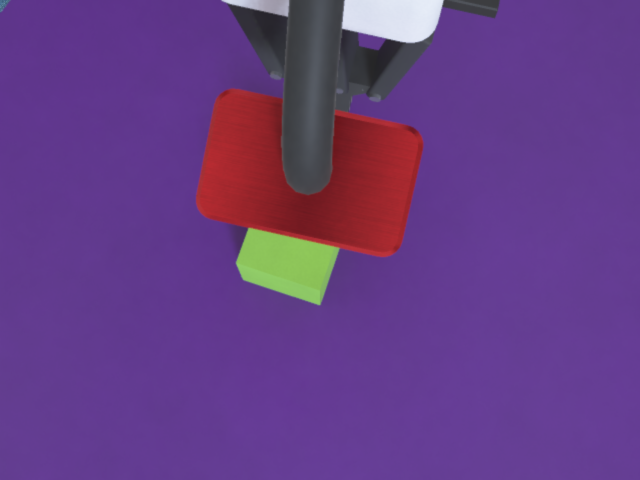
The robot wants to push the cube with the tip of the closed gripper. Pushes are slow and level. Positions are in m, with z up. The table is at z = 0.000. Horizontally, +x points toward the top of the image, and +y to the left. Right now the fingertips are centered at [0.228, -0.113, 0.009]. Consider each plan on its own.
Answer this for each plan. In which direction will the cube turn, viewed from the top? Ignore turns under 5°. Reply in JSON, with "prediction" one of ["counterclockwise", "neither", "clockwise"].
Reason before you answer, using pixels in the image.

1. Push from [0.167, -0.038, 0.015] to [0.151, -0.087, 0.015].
Center of mass: [293, 245]
Path: [154, 236] to [269, 274]
Looking along the push, its line passes 0.014 m right of the center of mass.
Pushing on the right turns it counterclockwise.
Answer: {"prediction": "counterclockwise"}

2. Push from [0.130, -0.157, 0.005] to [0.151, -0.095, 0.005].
Center of mass: [293, 245]
Path: [434, 327] to [288, 279]
Looking along the push, its line passes 0.012 m left of the center of mass.
Pushing on the left turns it clockwise.
Answer: {"prediction": "clockwise"}

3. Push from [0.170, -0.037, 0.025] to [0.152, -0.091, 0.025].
Center of mass: [293, 245]
Path: [148, 222] to [277, 265]
Looking along the push, its line passes 0.011 m right of the center of mass.
Pushing on the right turns it counterclockwise.
Answer: {"prediction": "counterclockwise"}

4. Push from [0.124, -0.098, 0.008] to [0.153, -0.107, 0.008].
Center of mass: [293, 245]
Path: [295, 339] to [318, 272]
Looking along the push, its line passes 0.013 m right of the center of mass.
Pushing on the right turns it counterclockwise.
Answer: {"prediction": "counterclockwise"}

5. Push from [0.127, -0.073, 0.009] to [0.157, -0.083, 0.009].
Center of mass: [293, 245]
Path: [235, 332] to [261, 262]
Looking along the push, its line passes 0.012 m left of the center of mass.
Pushing on the left turns it clockwise.
Answer: {"prediction": "clockwise"}
